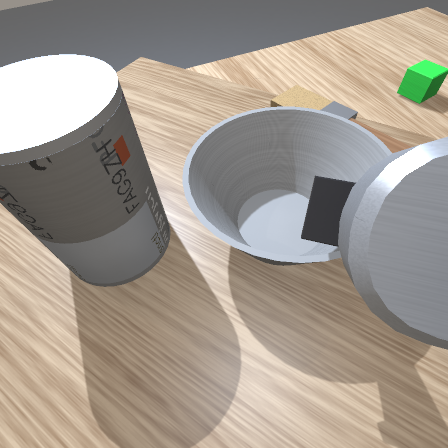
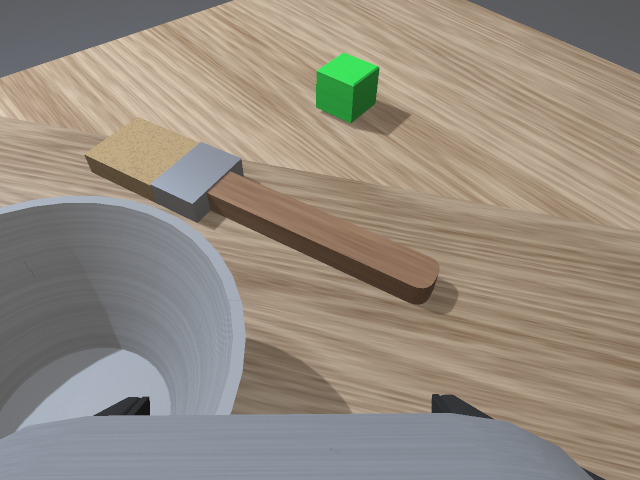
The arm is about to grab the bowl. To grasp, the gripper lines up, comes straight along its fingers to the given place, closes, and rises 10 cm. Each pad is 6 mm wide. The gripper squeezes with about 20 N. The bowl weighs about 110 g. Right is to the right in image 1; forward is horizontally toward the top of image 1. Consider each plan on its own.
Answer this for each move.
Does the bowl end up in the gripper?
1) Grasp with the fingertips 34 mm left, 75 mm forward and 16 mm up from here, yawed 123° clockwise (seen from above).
No.
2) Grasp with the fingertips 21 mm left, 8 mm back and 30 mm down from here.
No.
